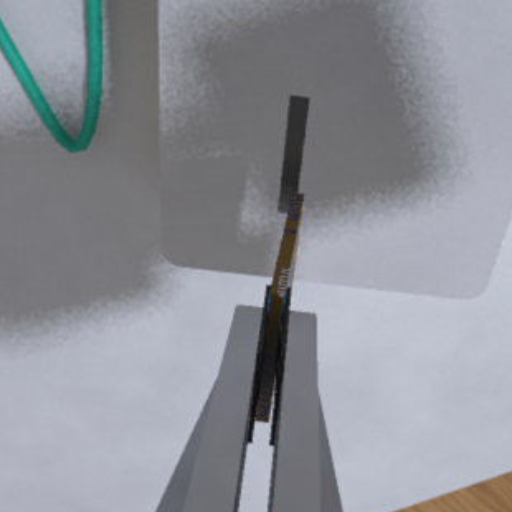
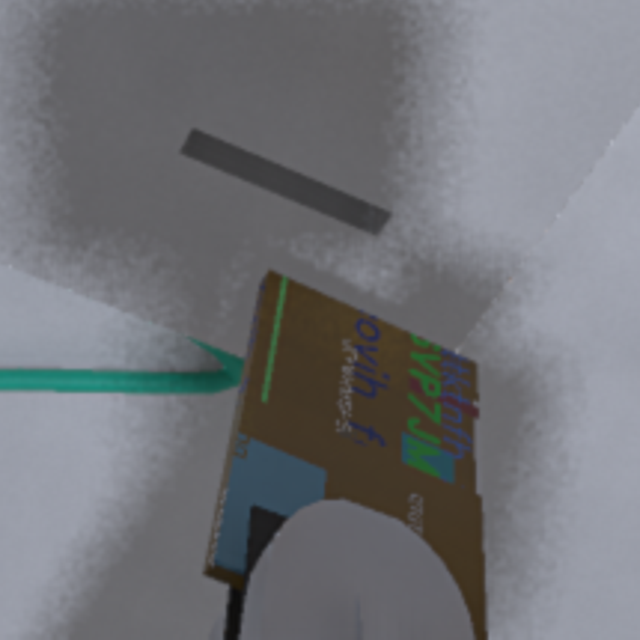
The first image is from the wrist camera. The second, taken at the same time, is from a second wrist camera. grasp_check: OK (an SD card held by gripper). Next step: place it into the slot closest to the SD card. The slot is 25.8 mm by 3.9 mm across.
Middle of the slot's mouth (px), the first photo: [292, 158]
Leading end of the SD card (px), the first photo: [291, 251]
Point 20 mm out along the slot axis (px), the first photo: [286, 207]
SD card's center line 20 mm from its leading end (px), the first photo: [278, 314]
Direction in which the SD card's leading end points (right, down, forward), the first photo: [0.08, -0.52, 0.85]
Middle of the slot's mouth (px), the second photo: [287, 183]
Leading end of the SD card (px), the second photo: [369, 321]
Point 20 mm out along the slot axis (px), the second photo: [277, 305]
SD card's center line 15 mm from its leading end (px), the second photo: [361, 443]
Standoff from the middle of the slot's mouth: 19 mm
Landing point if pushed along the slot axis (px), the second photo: [367, 203]
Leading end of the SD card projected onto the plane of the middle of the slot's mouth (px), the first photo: [296, 200]
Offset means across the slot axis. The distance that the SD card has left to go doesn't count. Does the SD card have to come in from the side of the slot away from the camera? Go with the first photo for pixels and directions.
Yes
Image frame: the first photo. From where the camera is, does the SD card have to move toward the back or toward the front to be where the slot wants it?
front
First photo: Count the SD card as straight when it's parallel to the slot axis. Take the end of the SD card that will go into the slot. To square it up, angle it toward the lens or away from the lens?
Toward the lens
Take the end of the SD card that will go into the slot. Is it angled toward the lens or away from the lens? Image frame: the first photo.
Away from the lens
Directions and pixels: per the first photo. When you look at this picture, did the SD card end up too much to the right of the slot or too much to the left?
right
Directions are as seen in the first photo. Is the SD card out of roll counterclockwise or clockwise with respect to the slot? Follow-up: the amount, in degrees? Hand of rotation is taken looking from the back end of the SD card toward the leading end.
0°
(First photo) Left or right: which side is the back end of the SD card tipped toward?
Left
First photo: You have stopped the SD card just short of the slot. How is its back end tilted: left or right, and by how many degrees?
Left, 3°
